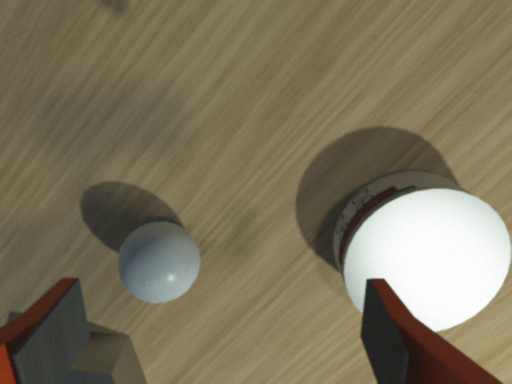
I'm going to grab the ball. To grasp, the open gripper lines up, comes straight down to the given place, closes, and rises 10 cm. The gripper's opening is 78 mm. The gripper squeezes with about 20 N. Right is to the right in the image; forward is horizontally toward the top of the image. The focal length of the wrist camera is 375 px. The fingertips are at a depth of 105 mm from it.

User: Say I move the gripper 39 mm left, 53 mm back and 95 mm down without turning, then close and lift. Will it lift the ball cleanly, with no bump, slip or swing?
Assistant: Yes.
